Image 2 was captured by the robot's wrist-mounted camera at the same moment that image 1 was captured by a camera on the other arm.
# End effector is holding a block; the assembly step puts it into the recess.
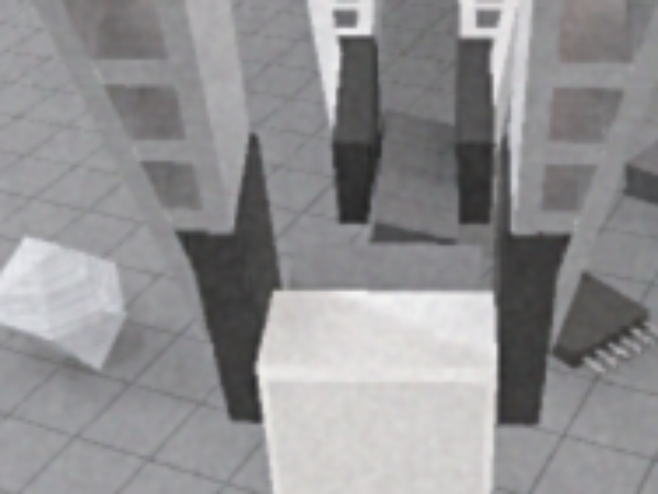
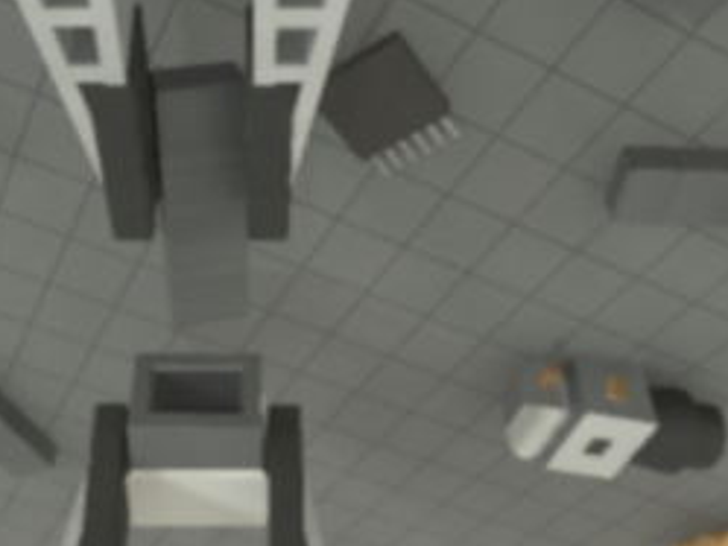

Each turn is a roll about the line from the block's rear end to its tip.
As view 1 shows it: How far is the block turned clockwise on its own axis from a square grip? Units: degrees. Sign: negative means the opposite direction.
13.8

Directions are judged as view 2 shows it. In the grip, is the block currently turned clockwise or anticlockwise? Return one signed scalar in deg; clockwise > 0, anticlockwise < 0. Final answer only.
-13.8

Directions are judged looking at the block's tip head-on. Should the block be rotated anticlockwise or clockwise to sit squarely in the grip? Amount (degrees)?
Anticlockwise, 13.8 degrees

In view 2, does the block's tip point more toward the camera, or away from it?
Away
